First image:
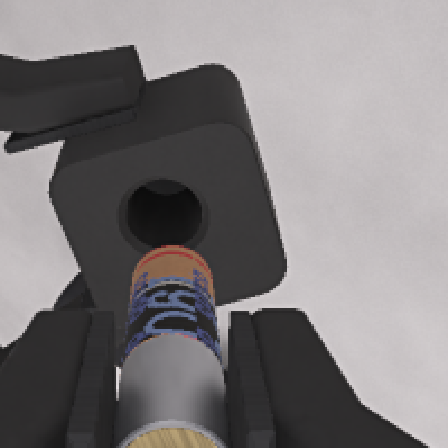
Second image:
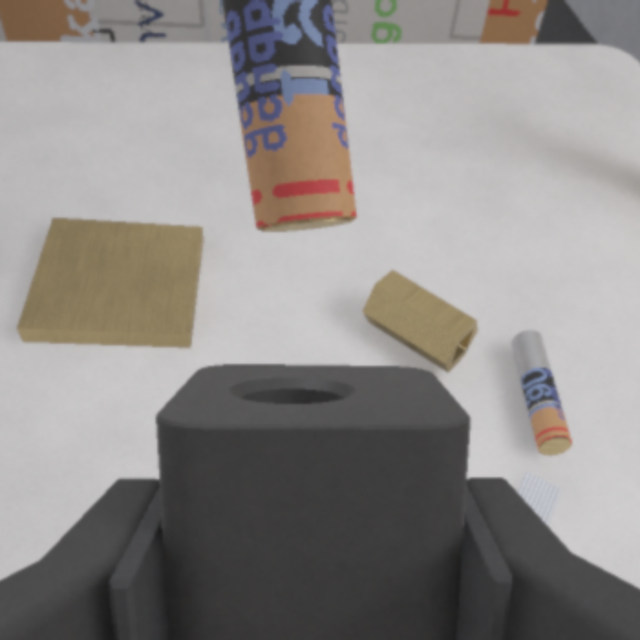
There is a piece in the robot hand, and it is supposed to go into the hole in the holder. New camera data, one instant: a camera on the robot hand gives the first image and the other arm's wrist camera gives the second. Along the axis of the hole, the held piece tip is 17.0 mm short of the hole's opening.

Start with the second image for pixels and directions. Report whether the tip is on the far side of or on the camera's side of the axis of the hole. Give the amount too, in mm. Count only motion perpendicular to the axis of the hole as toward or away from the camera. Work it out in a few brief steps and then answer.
The second image: tip at (307, 226), hole at (293, 389)
The first image: tip at (172, 282), hole at (163, 218)
Let g be the gap along the axis, d the offset away from the second image's camera, and s the offset to the right in the second image
s ≈ 1.5 mm
In the second image it looks 16.9 mm out along the axis: 0.98 g + 0.21 d = 16.9
In the first image it looks 1.5 mm across the axis (right is positive): 0.93 d + 0.37 s = 1.5
Solving: g = 17.0 mm, d = 1.0 mm
Final answer: far side, 1.0 mm

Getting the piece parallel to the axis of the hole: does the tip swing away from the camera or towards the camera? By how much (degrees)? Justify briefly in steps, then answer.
If it were straight, the piece would be seen about 91° from end-on
It's seen about 94° from end-on
Its tail end leans 94 - 91 = 3° away from the camera, so its tip points towards the camera
Final answer: away, 3 deg

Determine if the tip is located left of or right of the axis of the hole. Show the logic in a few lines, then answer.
Tip at (307, 226), hole at (293, 389)
Gap along the axis ≈ 17.0 mm
Pushed straight in, it lands at (307, 387)
Its miss has a component of 14.2 px right
Scale that way ≈ 9.2 px/mm
Offset = 14.2 / 9.2 = 1.5 mm
Final answer: right

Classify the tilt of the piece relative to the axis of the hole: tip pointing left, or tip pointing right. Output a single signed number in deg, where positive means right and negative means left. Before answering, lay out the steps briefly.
Tip at (307, 226)
20 mm back along its center line: (278, 12)
If it were straight, that would be at (307, 8)
The difference has a component of 28.7 px left
At about 10.51 px/mm, that's 28.7 / 10.51 = 2.7 mm
Its tail end leans asin(2.7 / 20) = 8° that way, so its tip points right
Final answer: 8
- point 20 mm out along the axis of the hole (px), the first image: (161, 286)
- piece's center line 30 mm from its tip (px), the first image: (172, 394)
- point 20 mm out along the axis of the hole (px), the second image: (292, 195)
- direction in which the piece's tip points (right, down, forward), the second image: [0.11, 0.97, 0.23]
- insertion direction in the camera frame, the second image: [-0.03, 0.96, 0.27]
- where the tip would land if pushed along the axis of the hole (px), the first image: (173, 225)
